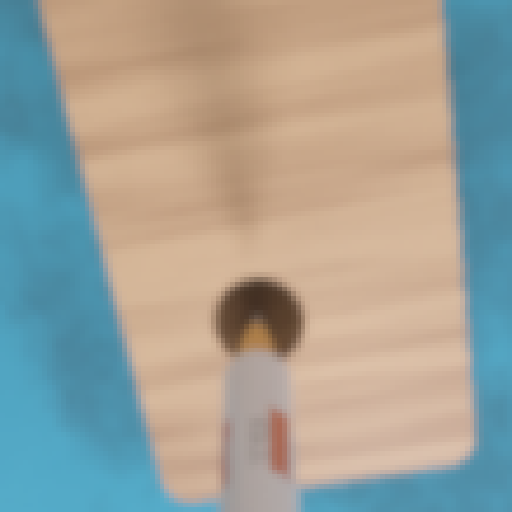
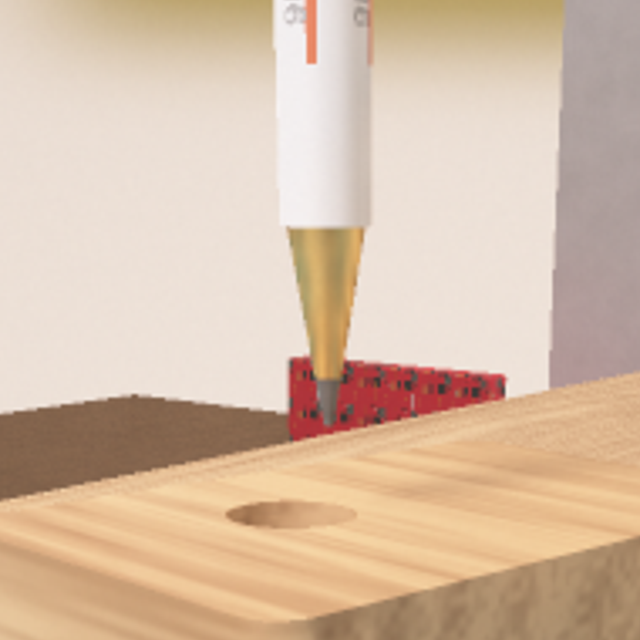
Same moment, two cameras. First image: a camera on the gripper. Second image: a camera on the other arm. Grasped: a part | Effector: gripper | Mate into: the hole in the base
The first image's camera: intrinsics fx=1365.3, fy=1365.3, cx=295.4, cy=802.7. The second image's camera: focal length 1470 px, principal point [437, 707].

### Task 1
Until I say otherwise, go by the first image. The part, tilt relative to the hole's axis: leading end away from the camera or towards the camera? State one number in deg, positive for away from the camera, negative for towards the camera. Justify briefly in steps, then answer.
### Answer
If it were straight, the part would be seen about 24° from end-on
It's seen about 25° from end-on
Its back end leans 25 - 24 = 1° away from the camera, so its leading end points towards the camera
Final answer: -1

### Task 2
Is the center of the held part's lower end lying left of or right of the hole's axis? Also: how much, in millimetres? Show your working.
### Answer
Leading end at [257, 316], hole at [259, 322]
Gap along the axis ≈ 9.7 mm
Pushed straight in, it lands at [258, 291]
Its miss has a component of 2.1 px left
Scale that way ≈ 6.11 px/mm
Offset = 2.1 / 6.11 = 0.3 mm
Final answer: 0.3 mm left

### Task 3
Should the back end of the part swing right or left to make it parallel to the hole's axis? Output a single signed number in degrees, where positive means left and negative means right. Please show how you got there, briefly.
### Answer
Leading end at [257, 316]
50 mm back along its center line: [258, 485]
If it were straight, that would be at [251, 478]
The difference has a component of 7.7 px right
At about 7.65 px/mm, that's 7.7 / 7.65 = 1.0 mm
Its back end leans asin(1.0 / 50) = 1° that way, so its leading end points left
Final answer: 1

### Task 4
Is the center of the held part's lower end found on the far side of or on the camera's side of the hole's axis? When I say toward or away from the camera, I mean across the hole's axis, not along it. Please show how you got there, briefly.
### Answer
The first image: leading end at [257, 316], hole at [259, 322]
The second image: leading end at [328, 425], hole at [291, 514]
Let g be the gap along the axis, d the offset away from the first image's camera, and s the offset to the right in the first image
s ≈ -0.4 mm
In the first image it looks -0.8 mm out along the axis: 0.4 g + 0.92 d = -0.8
In the second image it looks 10.1 mm out along the axis: 0.98 g - 0.1 d - 0.18 s = 10.1
Solving: g = 9.7 mm, d = -5.1 mm
Final answer: camera's side

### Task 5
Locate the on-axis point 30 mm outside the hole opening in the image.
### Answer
[256, 408]

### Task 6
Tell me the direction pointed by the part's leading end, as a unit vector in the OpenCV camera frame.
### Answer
[-0.02, -0.70, 0.72]

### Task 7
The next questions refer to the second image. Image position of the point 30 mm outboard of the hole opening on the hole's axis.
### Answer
[287, 240]

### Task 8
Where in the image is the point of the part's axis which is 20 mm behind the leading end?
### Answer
[326, 243]

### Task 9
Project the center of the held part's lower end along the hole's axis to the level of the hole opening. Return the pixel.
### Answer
[329, 509]
